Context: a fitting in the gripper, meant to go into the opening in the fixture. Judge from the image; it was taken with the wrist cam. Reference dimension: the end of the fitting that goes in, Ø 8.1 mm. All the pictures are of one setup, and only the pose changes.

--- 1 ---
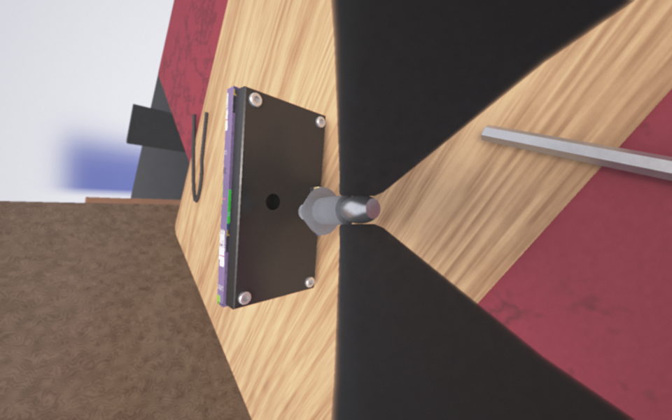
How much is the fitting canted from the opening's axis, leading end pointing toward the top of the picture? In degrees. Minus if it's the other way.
-6

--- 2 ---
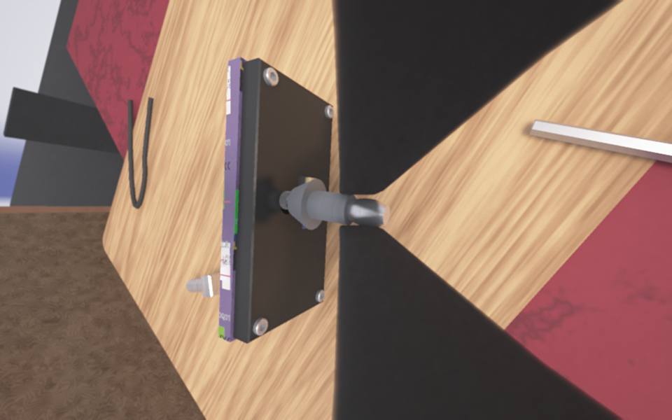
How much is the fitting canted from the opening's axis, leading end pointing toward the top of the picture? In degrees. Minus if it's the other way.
4

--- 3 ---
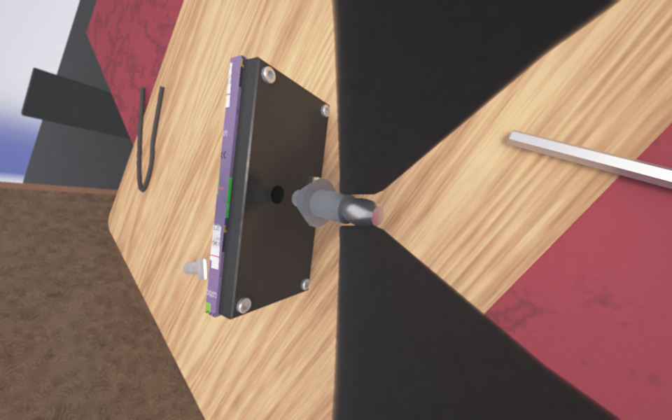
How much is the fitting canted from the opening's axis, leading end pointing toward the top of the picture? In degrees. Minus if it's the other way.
3

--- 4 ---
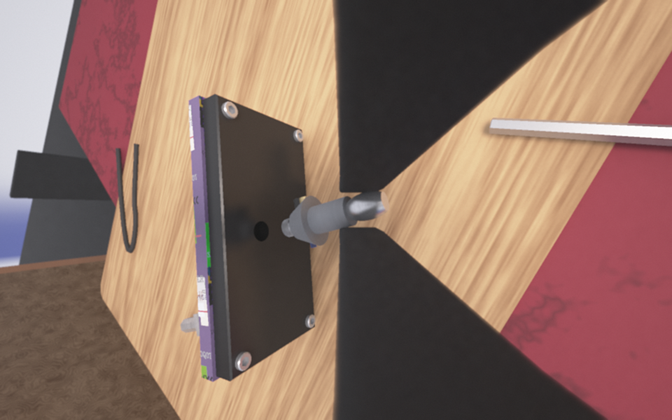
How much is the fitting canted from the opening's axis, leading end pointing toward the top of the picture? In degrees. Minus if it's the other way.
-9

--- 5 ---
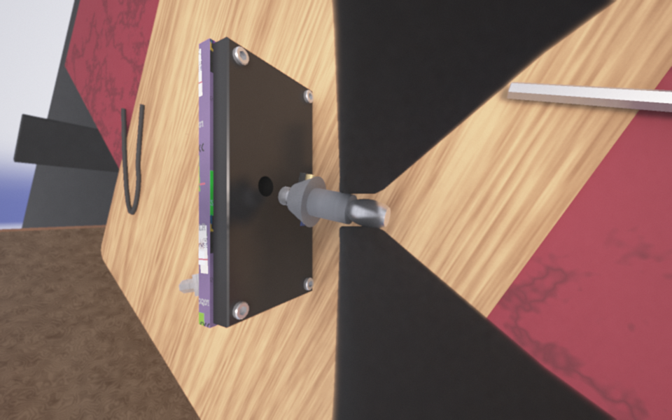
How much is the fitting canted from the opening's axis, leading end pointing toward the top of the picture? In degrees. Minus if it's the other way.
11

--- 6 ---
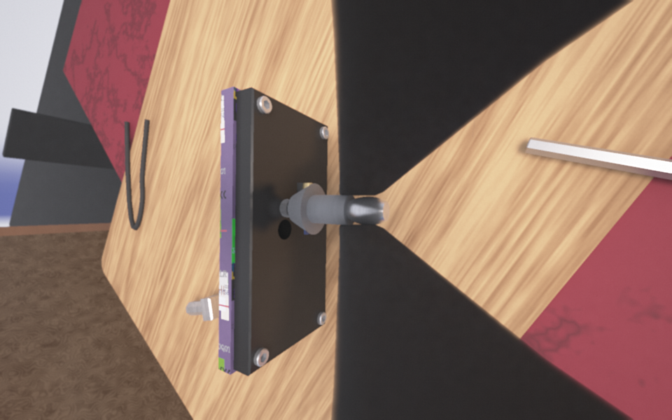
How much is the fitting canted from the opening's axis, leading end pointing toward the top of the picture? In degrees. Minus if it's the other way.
1

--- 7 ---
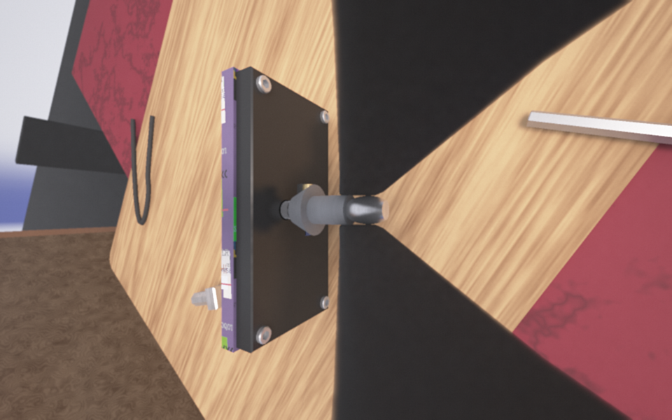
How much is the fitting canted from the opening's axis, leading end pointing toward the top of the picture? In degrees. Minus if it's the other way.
0

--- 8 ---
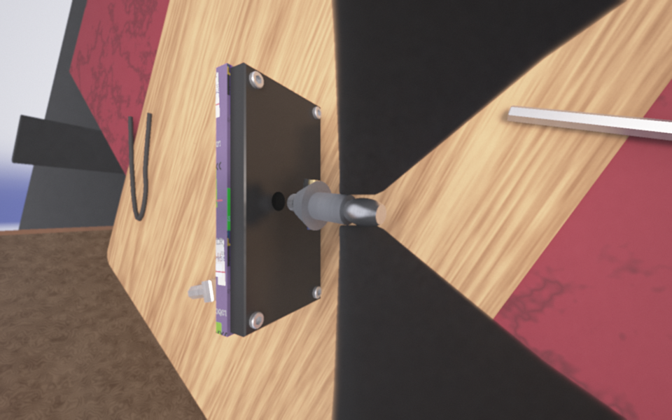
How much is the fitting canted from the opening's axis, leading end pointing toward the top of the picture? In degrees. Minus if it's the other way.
6
